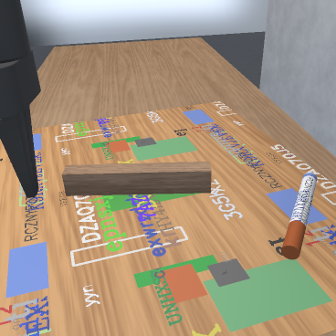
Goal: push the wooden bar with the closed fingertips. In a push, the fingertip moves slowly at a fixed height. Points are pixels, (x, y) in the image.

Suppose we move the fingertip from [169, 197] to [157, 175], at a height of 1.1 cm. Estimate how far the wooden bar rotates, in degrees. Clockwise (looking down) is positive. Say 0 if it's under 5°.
-22
